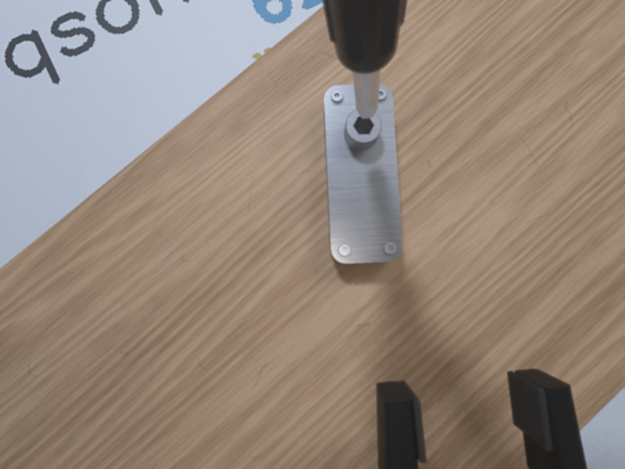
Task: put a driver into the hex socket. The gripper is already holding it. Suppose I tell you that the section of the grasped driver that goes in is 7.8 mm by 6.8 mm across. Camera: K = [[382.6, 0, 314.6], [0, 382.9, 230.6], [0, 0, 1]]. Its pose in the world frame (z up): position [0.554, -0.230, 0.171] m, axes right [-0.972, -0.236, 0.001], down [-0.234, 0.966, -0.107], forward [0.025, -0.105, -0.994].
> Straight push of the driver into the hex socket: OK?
No. Swing the driver's upper end 6° to the right and 7° away from the viewer, pivoting on its tip. Move the driver 0.6 mm to the right and 0.5 mm away from the viewer. Then push it straight in.
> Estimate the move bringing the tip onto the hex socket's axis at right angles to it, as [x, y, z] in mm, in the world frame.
[-0.7, -0.5, 0.0]
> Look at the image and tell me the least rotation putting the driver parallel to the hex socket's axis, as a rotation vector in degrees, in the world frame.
[6, -7, 0]
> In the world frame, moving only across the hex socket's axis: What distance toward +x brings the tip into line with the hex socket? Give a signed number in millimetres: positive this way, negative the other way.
-0.7
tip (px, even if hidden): [367, 109]
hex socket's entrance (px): [363, 125]
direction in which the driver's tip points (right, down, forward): [0.14, 0.03, 0.99]
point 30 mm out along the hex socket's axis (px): [375, 90]
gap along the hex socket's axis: 16.0 mm
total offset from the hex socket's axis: 0.8 mm
